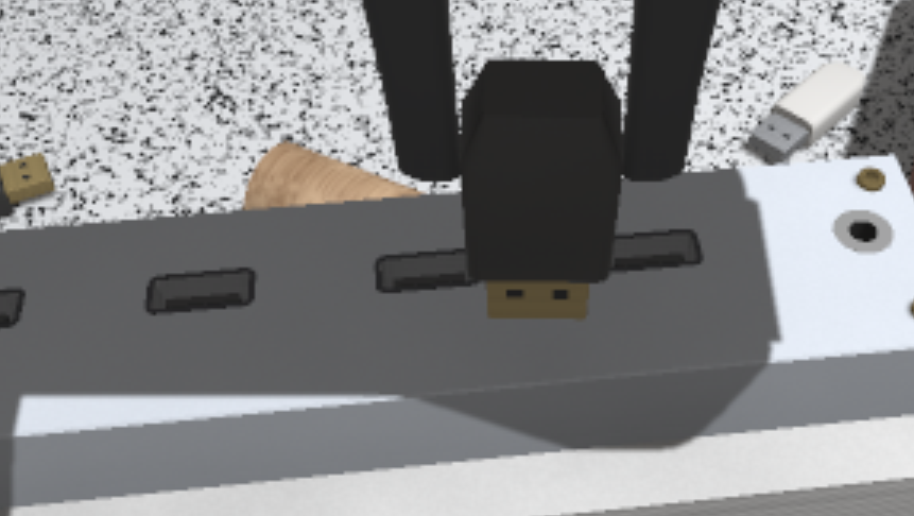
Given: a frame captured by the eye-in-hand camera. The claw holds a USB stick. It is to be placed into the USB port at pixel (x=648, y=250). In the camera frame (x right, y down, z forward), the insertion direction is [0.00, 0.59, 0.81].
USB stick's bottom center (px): (537, 304)
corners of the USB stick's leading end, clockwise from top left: (488, 288), (585, 289), (586, 320), (487, 319)
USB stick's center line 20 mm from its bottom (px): (539, 202)
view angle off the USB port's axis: 43°
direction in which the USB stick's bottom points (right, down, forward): [-0.02, 0.49, 0.87]
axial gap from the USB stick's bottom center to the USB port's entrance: 8 mm
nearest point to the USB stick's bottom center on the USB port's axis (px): (653, 210)
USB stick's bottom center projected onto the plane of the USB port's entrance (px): (537, 343)
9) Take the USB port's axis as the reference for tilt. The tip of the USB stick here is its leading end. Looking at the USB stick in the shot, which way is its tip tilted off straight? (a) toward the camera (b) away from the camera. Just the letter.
b
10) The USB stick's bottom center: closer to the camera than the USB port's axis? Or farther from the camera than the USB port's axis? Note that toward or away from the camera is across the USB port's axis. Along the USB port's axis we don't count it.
closer
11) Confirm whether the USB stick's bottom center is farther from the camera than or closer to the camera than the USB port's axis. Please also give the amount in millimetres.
17 mm closer
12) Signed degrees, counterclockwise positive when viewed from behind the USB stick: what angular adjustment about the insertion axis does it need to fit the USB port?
+7
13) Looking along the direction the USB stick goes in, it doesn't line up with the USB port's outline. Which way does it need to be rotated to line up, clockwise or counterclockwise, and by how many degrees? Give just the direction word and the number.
counterclockwise 7
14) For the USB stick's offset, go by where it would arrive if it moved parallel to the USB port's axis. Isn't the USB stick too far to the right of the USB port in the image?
No
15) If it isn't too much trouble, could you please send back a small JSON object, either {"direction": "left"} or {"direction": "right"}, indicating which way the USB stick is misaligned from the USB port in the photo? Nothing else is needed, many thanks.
{"direction": "left"}
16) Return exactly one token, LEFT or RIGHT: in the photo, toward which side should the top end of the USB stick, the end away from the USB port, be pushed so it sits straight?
LEFT
